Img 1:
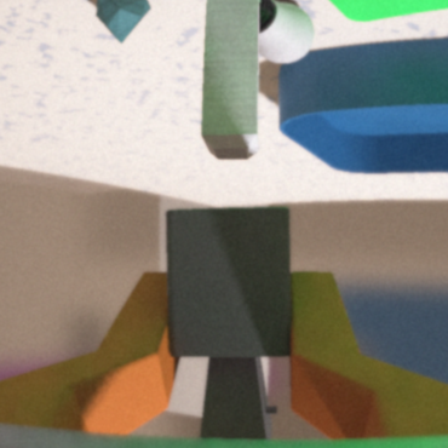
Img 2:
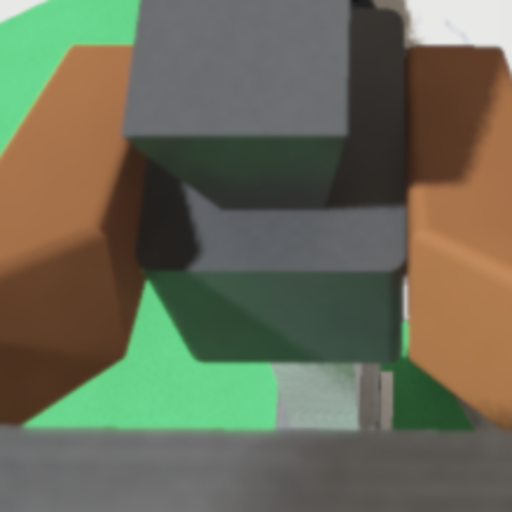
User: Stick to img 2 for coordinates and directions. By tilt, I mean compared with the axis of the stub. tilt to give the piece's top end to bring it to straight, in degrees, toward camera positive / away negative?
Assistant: +2°

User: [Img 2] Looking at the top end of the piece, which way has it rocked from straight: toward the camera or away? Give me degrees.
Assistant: Away from the camera, 2°
